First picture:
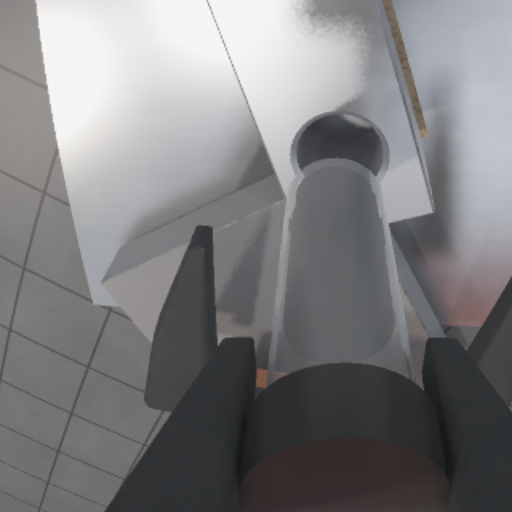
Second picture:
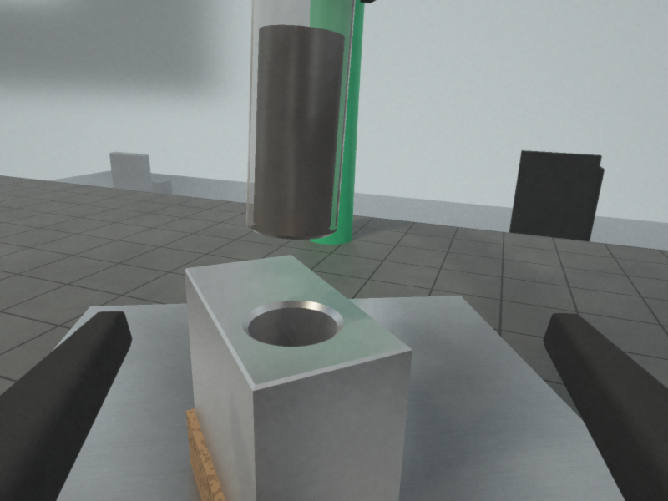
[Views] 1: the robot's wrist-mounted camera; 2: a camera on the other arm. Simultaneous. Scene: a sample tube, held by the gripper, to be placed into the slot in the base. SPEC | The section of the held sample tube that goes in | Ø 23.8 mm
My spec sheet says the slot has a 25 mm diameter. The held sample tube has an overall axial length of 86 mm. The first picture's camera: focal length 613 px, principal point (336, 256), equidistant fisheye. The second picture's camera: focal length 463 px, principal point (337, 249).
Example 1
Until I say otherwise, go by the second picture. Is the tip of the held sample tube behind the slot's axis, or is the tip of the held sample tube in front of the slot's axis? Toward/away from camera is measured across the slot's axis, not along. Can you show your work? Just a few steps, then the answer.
The second picture: tip at (292, 229), slot at (293, 321)
The first picture: tip at (335, 200), slot at (339, 157)
Let g be the gap along the axis, d the offset away from the second picture's camera, and s the offset to the right in the second picture
s ≈ -0.4 mm
In the second picture it looks 23.9 mm out along the axis: 0.89 g + 0.45 d = 23.9
In the first picture it looks 10.7 mm out along the axis: 0.43 g - 0.9 d + 0.02 s = 10.7
Solving: g = 26.5 mm, d = 0.8 mm
Answer: Behind
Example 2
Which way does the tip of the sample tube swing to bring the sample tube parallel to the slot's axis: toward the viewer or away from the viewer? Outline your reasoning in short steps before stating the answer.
If it were straight, the sample tube would be seen about 75° from end-on
It's seen about 77° from end-on
Its tail end leans 77 - 75 = 2° away from the viewer, so its tip points toward the viewer
Answer: Away
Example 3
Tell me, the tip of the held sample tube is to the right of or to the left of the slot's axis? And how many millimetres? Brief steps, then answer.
Tip at (292, 229), slot at (293, 321)
Gap along the axis ≈ 26.4 mm
Pushed straight in, it lands at (291, 319)
Its miss has a component of 1.5 px to the left
Scale that way ≈ 3.58 px/mm
Offset = 1.5 / 3.58 = 0.4 mm
Answer: Left, 0.4 mm
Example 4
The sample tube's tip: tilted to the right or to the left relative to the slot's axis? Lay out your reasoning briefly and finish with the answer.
Tip at (292, 229)
50 mm back along its center line: (302, 22)
If it were straight, that would be at (292, 20)
The difference has a component of 10.6 px to the right
At about 4.31 px/mm, that's 10.6 / 4.31 = 2.5 mm
Its tail end leans asin(2.5 / 50) = 3° that way, so its tip points to the left
Answer: Left
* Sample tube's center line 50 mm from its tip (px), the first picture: (339, 333)
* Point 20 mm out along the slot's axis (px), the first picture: (337, 191)
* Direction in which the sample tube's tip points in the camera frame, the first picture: [-0.02, -0.54, 0.84]
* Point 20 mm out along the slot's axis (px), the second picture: (293, 253)
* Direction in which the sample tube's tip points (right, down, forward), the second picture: [-0.08, 0.96, 0.26]
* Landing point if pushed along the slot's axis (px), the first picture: (338, 154)
